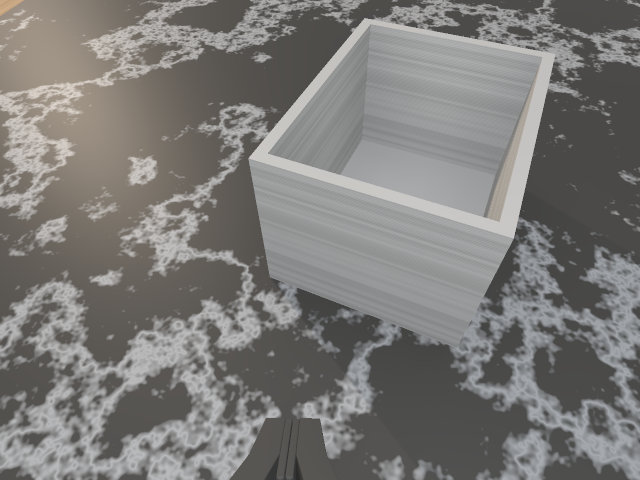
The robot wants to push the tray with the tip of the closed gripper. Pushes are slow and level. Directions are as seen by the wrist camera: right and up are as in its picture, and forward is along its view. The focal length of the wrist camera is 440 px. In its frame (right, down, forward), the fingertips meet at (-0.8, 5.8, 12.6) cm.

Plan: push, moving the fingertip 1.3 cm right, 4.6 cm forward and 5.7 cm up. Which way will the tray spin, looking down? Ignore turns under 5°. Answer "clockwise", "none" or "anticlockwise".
clockwise

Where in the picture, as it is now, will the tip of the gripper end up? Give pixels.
(333, 243)

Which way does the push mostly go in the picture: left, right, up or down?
up

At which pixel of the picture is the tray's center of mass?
(405, 179)

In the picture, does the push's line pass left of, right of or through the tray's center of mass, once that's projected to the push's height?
Left of it

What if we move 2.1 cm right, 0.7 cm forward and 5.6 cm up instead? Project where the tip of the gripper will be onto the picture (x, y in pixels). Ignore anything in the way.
(363, 246)

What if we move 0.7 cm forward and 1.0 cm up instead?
(294, 399)

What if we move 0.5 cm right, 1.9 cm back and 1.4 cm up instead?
(307, 423)
